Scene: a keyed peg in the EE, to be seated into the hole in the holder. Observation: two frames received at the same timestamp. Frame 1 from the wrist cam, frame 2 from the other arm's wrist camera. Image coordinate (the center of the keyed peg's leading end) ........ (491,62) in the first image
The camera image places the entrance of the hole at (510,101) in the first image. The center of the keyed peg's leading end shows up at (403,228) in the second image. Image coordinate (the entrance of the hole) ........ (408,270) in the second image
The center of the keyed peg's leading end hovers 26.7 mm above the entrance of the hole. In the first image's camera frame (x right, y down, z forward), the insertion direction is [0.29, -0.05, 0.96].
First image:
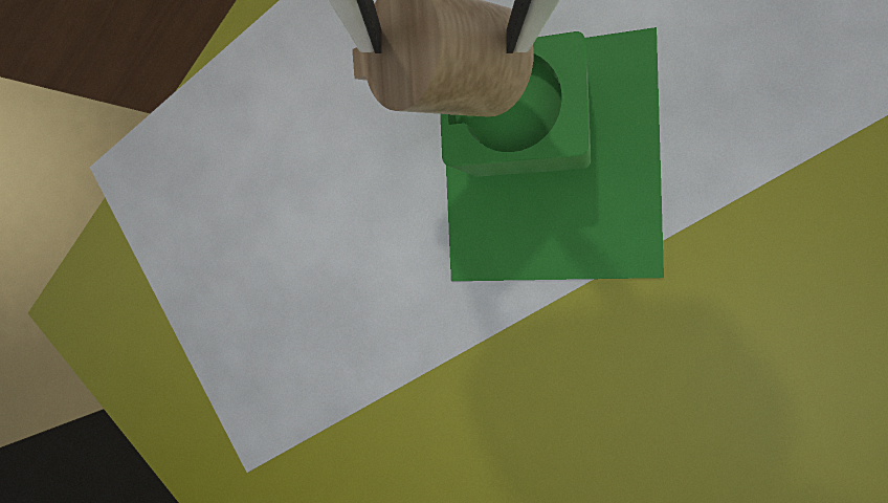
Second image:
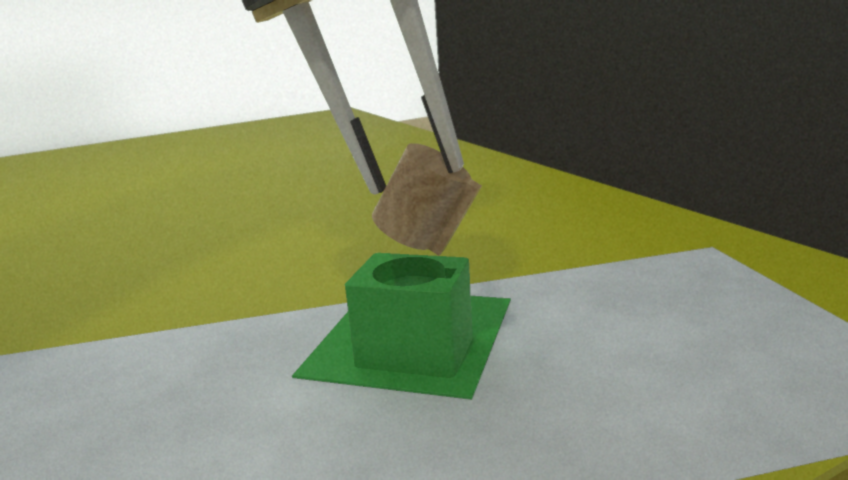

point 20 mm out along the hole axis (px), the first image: (500,88)
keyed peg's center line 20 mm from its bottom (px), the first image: (448,55)
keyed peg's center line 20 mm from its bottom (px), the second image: (420,196)
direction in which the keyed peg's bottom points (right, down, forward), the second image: [-0.45, 0.80, 0.39]
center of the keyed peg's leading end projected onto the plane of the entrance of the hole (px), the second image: (407,276)
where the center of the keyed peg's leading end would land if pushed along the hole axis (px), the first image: (505,83)
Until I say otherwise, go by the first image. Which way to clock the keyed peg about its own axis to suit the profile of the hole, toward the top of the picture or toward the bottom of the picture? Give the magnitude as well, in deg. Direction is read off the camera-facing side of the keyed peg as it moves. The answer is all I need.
up, 2°
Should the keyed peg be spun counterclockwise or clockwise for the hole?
Counterclockwise
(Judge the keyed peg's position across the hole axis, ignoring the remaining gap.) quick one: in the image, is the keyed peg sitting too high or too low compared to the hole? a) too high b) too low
a
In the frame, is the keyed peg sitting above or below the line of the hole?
Above
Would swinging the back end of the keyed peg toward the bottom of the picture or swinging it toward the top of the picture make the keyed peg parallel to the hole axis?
up
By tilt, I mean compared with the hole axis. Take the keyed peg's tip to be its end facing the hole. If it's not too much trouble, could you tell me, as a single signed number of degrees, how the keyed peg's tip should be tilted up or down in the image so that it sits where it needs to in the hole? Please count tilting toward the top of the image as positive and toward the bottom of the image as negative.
-5°
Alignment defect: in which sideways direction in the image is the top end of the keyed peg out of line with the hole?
Left
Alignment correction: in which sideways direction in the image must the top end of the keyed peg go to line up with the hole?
Right
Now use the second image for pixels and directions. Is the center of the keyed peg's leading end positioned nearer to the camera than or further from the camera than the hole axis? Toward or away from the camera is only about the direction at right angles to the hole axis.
nearer
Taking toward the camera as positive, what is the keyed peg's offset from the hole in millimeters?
7.3 mm
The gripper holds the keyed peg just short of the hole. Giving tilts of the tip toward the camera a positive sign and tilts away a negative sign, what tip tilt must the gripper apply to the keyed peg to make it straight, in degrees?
+7°
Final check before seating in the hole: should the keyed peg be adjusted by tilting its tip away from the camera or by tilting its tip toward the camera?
It should be adjusted by tilting its tip 7° toward the camera.
